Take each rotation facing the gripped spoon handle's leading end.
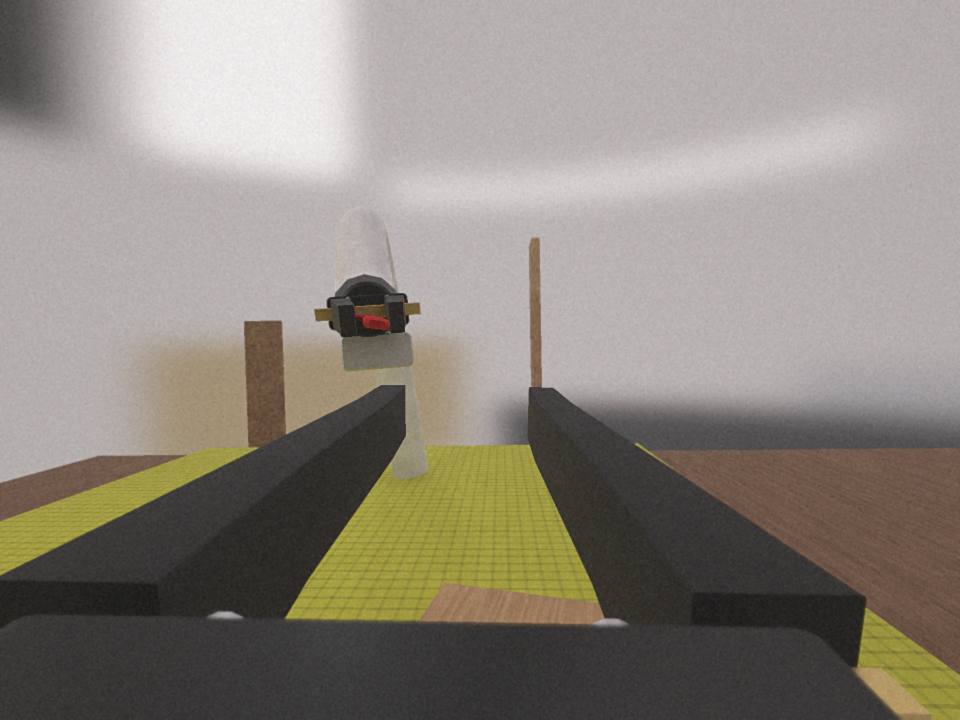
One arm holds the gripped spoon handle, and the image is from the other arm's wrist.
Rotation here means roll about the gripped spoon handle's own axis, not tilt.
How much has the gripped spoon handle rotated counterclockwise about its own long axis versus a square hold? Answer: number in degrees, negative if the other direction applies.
-13

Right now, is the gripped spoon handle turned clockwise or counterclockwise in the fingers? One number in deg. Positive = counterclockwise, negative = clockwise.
-13
